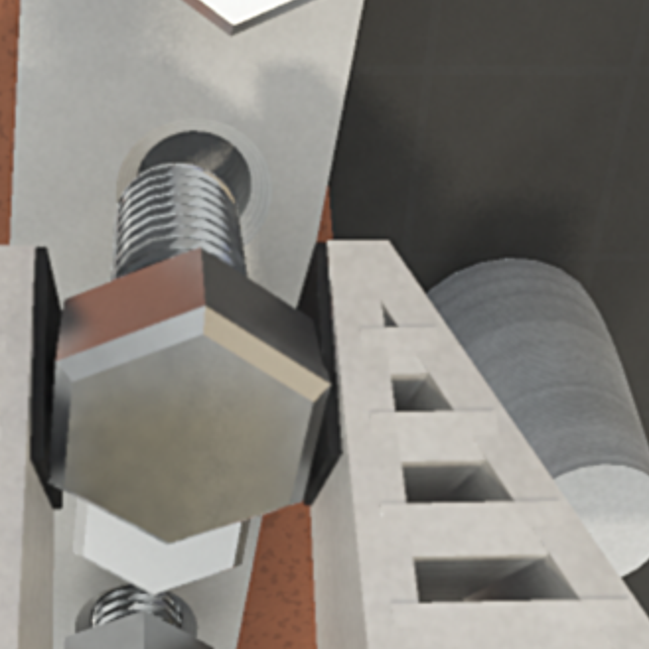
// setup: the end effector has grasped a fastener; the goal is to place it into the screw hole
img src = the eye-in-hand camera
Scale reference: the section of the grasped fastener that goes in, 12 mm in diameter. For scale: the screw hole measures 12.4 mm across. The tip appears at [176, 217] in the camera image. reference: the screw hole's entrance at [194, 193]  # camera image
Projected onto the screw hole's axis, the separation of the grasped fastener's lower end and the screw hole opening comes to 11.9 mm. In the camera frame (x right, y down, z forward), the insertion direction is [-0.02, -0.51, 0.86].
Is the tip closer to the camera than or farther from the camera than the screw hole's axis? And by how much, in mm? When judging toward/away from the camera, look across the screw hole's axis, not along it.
closer, 2.7 mm
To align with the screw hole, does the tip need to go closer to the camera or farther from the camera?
farther
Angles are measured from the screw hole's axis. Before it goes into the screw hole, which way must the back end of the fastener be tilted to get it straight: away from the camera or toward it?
The back end must be tilted 4.0° toward the camera.
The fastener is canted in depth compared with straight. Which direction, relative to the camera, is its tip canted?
Toward the camera
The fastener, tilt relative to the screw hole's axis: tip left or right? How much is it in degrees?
right, 0.4°
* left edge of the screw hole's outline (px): [135, 198]
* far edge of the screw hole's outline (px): [197, 247]
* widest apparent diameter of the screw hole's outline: 118 px
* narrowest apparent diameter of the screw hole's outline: 109 px
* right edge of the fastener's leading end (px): [237, 213]
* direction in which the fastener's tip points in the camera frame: [-0.02, -0.57, 0.82]
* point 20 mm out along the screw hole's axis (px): [201, 280]
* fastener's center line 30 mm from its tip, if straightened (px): [185, 388]
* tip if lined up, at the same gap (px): [198, 241]
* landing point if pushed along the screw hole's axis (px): [174, 171]
